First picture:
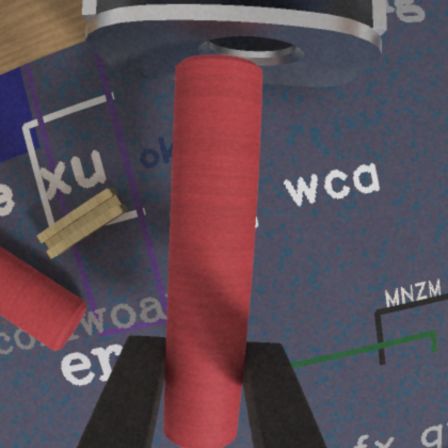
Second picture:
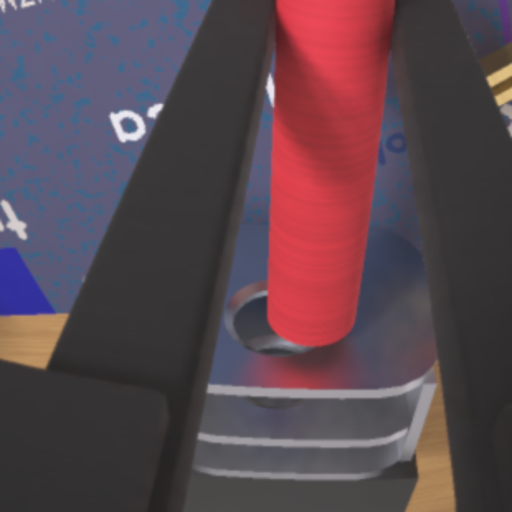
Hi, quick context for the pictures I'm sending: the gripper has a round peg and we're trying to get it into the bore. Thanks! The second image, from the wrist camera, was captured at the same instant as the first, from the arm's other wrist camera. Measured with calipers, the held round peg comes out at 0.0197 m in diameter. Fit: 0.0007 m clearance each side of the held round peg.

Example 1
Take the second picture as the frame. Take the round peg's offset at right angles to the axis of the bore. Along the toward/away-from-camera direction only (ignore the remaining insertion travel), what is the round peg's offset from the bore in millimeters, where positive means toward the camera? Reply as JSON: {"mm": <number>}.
{"mm": 3.9}
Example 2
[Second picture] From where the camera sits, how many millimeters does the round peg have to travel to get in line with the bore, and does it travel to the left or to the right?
7.5 mm, to the left
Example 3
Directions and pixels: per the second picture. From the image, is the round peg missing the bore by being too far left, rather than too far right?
No
